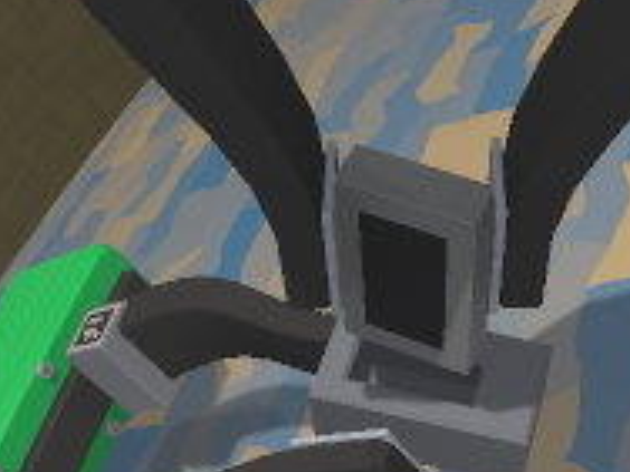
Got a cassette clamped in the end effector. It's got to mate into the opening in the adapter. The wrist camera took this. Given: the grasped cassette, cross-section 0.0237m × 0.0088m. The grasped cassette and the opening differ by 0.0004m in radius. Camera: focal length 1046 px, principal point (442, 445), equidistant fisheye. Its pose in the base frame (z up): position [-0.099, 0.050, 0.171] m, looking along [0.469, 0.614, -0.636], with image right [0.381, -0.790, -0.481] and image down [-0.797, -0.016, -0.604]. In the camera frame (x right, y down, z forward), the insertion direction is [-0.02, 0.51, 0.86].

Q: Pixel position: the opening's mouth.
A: (415, 369)

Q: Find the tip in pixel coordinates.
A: (415, 335)

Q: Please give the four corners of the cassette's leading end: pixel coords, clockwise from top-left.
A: (366, 297), (485, 339), (466, 376), (345, 332)

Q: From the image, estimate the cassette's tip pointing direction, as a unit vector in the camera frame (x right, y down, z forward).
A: [-0.02, 0.51, 0.86]

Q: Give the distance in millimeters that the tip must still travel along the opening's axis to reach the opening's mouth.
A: 13.6 mm

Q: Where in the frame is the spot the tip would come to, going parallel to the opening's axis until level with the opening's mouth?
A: (415, 378)

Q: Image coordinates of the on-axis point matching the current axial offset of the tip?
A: (415, 326)

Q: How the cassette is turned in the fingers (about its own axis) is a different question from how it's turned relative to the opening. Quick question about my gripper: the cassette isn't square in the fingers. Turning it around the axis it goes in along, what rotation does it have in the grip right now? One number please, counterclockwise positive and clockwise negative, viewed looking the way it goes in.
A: -25°

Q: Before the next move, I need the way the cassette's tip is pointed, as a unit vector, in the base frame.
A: [-0.01, 0.53, -0.85]

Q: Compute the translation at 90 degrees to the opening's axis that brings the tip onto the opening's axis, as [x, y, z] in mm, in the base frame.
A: [1.8, 0.6, 0.4]

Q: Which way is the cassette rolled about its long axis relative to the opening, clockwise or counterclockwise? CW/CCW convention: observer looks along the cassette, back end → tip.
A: Clockwise

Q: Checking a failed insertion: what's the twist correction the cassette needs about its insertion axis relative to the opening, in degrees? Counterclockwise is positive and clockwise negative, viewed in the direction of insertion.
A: 9°

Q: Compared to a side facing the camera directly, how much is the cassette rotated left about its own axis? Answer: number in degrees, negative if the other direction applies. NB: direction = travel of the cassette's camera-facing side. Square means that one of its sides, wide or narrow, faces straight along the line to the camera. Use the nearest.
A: 25

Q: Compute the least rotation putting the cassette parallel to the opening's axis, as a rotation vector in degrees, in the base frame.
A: [0, 0, 0]

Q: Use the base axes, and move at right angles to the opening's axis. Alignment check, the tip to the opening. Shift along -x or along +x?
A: +x

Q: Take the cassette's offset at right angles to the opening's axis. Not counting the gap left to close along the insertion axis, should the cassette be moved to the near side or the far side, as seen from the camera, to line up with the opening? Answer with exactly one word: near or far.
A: far
